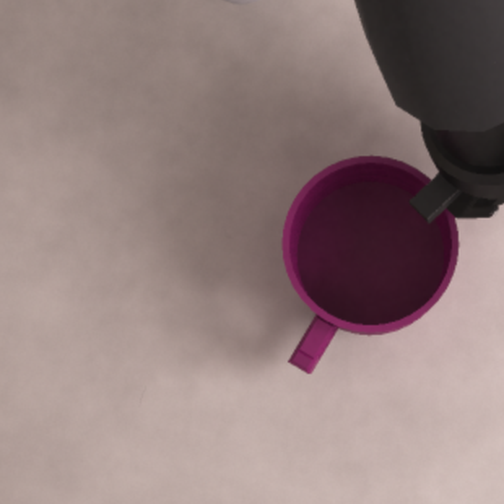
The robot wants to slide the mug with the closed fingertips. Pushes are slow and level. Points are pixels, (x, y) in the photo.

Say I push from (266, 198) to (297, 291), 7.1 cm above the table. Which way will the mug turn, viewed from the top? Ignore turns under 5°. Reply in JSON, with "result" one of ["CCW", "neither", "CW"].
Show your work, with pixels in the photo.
In the photo, it goes mostly down.
The center of mass is at (364, 260). Projected to the push's height, it's at (364, 255).
The push's line passes left of the center of mass.
Pushing down, left of the center of mass, turns it counterclockwise.
Answer: {"result": "CCW"}
